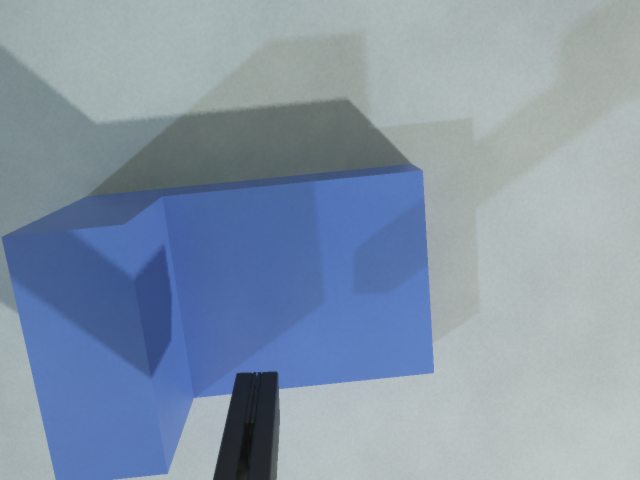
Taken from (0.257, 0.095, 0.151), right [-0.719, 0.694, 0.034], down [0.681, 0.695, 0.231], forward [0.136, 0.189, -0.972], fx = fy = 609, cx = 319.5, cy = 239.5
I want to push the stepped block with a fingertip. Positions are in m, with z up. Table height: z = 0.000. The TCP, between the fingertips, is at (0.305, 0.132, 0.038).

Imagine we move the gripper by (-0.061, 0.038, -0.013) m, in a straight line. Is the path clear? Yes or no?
Yes

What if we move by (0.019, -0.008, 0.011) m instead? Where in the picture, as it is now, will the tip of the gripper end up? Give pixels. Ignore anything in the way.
(151, 462)

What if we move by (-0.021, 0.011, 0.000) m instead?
(370, 363)
